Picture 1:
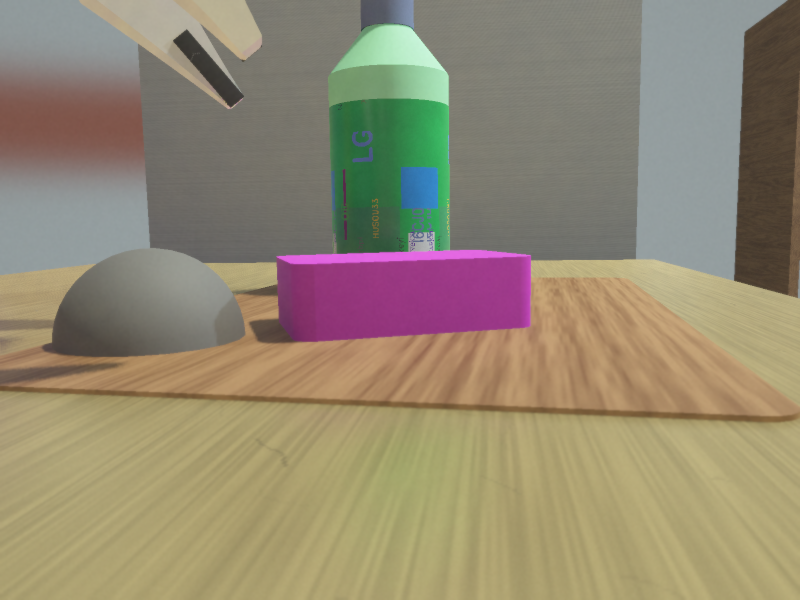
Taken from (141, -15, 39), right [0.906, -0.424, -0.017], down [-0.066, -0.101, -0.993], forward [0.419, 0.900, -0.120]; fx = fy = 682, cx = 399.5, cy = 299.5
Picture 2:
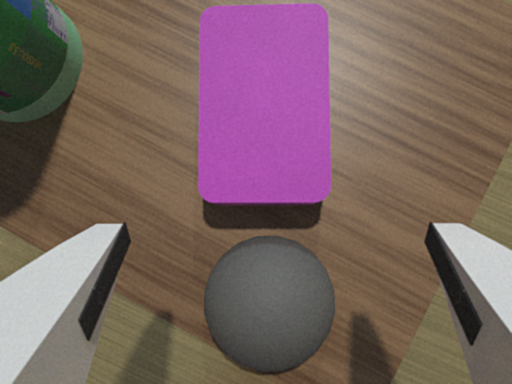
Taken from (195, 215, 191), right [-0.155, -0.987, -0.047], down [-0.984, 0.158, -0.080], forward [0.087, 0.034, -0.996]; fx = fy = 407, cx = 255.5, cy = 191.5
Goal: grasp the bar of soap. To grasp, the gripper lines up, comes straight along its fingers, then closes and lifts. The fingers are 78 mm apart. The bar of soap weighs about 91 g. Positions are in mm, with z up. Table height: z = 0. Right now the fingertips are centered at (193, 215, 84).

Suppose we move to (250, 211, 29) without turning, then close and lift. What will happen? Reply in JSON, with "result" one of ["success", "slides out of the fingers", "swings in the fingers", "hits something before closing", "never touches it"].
{"result": "never touches it"}

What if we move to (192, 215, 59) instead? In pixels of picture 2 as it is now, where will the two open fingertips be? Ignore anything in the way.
(155, 231) and (398, 231)

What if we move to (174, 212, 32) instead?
(189, 275) and (392, 276)

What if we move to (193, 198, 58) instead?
(207, 222) and (450, 222)
